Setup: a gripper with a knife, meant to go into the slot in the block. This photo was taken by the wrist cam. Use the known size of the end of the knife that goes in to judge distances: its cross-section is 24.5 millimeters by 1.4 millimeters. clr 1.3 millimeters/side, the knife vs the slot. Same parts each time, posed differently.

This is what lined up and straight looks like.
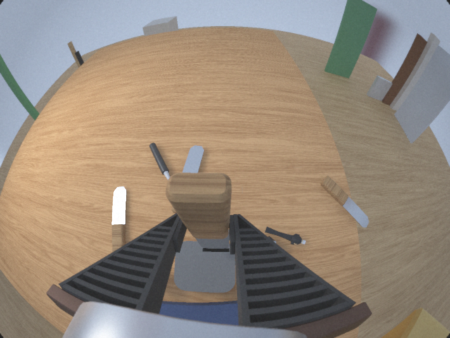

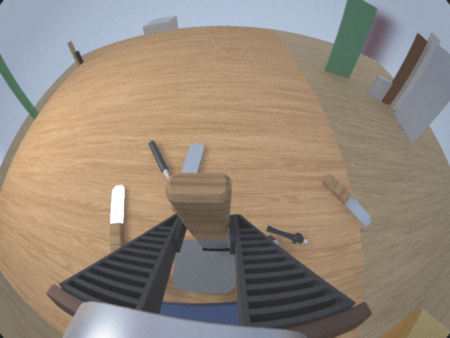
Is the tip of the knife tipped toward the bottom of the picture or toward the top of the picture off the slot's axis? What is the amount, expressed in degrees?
0 deg
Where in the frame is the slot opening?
(216, 249)
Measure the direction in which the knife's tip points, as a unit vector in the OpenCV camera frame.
[0.00, 0.59, 0.81]

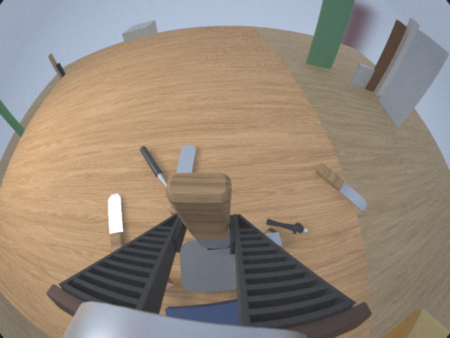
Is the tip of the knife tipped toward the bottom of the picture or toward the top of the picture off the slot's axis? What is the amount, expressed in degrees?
0 deg
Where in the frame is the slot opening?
(220, 246)
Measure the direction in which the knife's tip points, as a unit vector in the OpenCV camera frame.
[0.00, 0.59, 0.81]

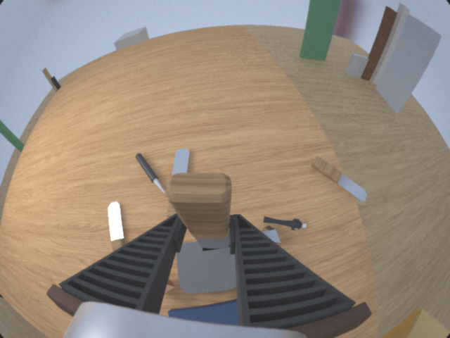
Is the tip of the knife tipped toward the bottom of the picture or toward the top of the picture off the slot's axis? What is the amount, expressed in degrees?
0 deg
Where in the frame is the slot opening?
(215, 247)
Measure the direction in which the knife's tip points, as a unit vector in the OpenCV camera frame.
[0.00, 0.59, 0.81]

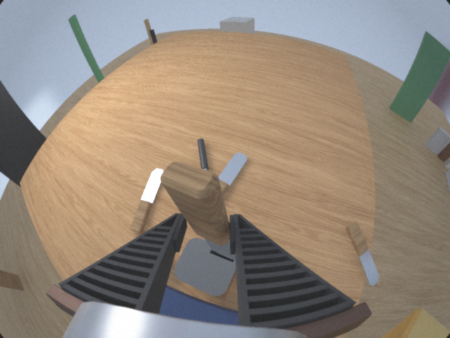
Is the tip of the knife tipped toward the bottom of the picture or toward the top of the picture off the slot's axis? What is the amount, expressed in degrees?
down, 4 deg
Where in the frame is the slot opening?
(221, 256)
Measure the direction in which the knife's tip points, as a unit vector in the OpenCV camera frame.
[0.11, 0.66, 0.74]

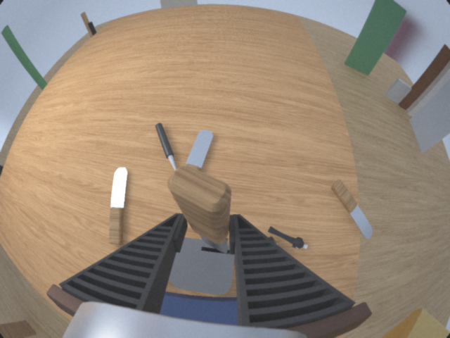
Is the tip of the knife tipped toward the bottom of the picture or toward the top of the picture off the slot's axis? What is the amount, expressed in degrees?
down, 7 deg
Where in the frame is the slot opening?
(215, 250)
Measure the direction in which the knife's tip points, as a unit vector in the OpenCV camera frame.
[0.00, 0.59, 0.81]

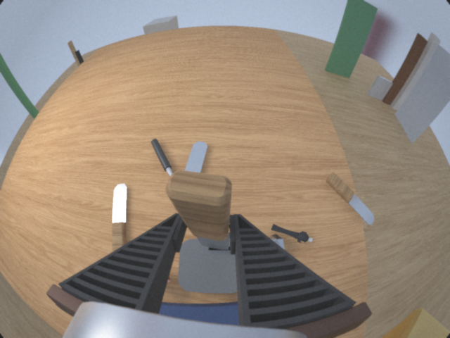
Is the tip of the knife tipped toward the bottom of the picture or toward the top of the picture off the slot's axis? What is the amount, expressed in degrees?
0 deg
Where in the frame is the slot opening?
(222, 248)
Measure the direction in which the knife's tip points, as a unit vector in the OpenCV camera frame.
[0.00, 0.59, 0.81]

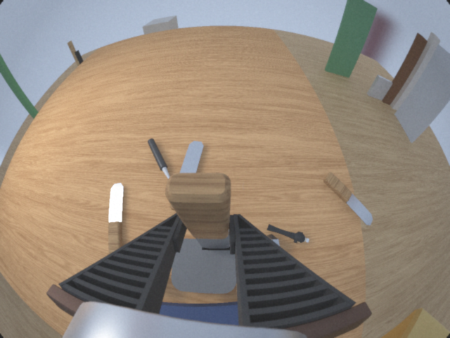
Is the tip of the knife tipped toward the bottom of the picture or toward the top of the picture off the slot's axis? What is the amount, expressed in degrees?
0 deg
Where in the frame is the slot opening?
(215, 248)
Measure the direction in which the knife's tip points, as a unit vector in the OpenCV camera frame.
[0.01, 0.59, 0.81]
